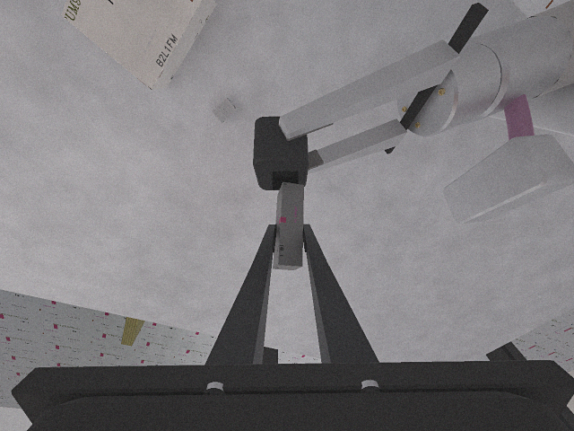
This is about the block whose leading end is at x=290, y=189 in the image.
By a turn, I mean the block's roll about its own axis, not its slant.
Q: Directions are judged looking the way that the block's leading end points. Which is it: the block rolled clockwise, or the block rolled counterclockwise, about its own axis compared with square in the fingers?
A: Clockwise
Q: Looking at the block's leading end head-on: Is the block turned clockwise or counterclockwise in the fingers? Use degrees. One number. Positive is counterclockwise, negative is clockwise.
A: +13
